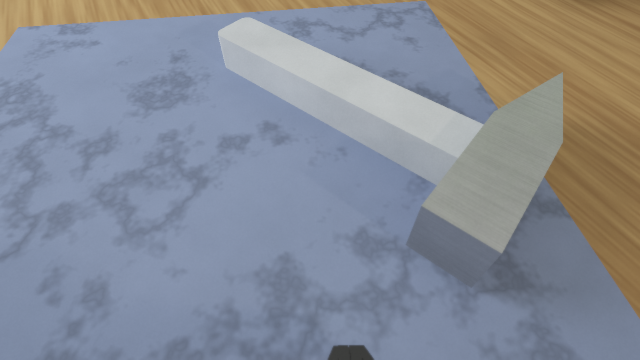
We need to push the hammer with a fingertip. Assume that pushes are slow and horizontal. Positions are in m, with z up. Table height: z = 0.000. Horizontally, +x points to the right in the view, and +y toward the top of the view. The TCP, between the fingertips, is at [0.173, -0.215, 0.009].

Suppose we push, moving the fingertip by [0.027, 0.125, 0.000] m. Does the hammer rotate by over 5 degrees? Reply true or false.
true

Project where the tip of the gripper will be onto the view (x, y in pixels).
[385, 108]

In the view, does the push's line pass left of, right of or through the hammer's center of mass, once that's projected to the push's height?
Left of it
